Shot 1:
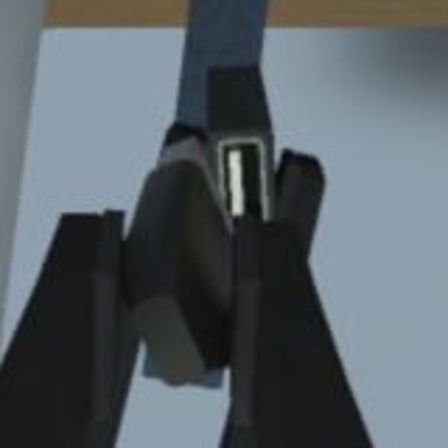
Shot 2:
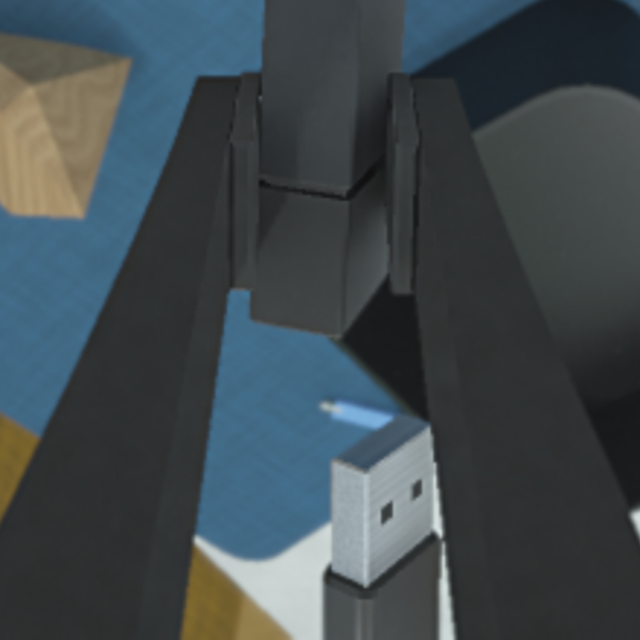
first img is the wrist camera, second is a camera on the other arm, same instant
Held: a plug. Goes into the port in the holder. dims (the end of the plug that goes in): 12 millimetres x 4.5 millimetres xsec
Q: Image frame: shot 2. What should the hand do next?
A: Tilt the plug's tail end 3° to the left, pivoting on its tip. Turn it 20° clockwise, as seen from its tail end. Move the plug 7.1 mm to the left and 4.3 mm nearer to the camera. Then slide it straight in.
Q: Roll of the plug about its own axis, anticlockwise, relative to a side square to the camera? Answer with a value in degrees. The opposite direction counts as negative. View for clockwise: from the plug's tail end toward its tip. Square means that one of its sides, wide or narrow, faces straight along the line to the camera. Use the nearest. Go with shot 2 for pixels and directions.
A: 35
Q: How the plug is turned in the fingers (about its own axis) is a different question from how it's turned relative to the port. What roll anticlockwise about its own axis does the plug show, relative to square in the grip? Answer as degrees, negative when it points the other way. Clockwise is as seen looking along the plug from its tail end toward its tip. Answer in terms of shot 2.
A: 26
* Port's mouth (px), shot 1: [243, 187]
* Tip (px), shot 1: [197, 185]
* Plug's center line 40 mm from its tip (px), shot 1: [172, 320]
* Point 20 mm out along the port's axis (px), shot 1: [248, 238]
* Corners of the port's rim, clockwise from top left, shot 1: [221, 144], [259, 141], [263, 229], [227, 231]
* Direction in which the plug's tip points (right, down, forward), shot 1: [0.06, -0.24, 0.97]
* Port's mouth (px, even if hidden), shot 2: [321, 297]
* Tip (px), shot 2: [384, 440]
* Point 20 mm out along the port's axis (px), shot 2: [310, 491]
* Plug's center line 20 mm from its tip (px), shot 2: [382, 624]
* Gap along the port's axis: 16.5 mm
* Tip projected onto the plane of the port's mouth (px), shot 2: [394, 285]
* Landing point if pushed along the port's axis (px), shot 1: [198, 147]
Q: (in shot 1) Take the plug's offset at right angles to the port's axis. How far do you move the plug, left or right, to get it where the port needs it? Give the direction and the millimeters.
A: 5.8 mm right
